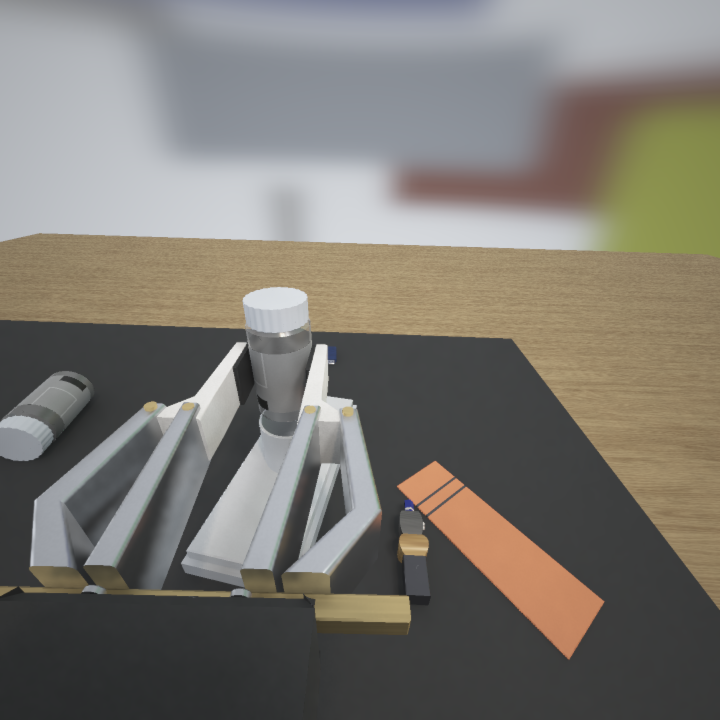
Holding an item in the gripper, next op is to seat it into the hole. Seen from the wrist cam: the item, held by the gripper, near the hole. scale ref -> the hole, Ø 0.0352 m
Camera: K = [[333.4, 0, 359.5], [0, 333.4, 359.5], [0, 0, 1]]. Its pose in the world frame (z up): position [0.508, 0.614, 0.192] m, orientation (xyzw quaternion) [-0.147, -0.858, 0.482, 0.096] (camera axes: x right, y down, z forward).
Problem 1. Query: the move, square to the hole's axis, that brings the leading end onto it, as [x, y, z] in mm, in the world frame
[-0.8, -2.0, 0.0]
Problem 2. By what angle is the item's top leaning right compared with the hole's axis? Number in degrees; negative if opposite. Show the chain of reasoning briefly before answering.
Leading end at (287, 405)
50 mm back along its center line: (279, 332)
If it were straight, that would be at (279, 332)
The difference has a component of 0.0 px right
At about 1.91 px/mm, that's 0.0 / 1.91 = 0.0 mm
Its top leans asin(0.0 / 50) = 0° that way
Final answer: 0
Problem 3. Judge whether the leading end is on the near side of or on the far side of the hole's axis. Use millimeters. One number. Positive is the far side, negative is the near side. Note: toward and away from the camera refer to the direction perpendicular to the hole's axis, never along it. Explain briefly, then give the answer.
Leading end at (287, 405), hole at (289, 416)
Gap along the axis ≈ 10.5 mm
Pushed straight in, it lands at (289, 418)
Its miss has a component of 2.1 px to the near side
Scale that way ≈ 1.03 px/mm
Offset = 2.1 / 1.03 = 2.0 mm
Final answer: -2.0
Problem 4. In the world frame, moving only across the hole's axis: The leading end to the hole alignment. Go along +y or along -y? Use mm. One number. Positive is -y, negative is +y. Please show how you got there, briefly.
Move right ≈ 0.6 mm, along [-0.99, 0.10, 0.00]
Move to the far side ≈ 2.0 mm, along [-0.10, -0.99, 0.00]
y: 0.6 × 0.1 + 2.0 × -0.99 = -1.9 mm
Final answer: 1.9
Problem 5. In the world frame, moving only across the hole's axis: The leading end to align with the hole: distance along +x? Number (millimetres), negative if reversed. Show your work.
Move right ≈ 0.6 mm, along [-0.99, 0.10, 0.00]
Move to the far side ≈ 2.0 mm, along [-0.10, -0.99, 0.00]
x: 0.6 × -0.99 + 2.0 × -0.1 = -0.8 mm
Final answer: -0.8
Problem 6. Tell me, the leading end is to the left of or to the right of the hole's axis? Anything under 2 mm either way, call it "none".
none
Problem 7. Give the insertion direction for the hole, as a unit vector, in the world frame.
[0.00, 0.00, -1.00]
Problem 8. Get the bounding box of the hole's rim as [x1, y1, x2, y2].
[261, 399, 317, 436]
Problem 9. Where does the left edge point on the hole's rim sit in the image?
(261, 420)
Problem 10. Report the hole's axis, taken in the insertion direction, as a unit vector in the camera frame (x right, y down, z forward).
[-0.02, 0.86, 0.52]
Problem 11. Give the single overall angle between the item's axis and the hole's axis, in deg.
0 degrees
